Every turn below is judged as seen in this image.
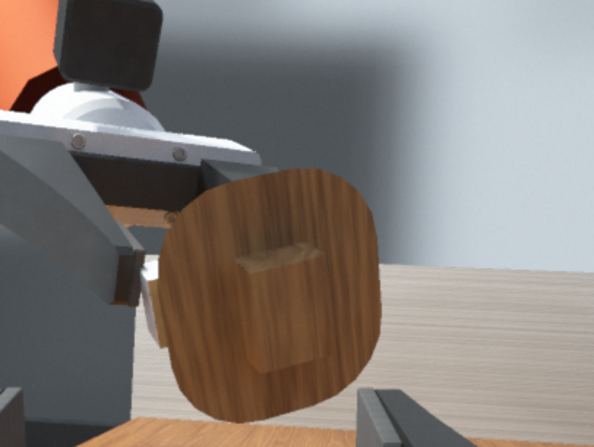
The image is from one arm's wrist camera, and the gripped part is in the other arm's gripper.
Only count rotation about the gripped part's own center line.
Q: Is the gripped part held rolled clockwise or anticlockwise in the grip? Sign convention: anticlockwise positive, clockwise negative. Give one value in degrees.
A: 17
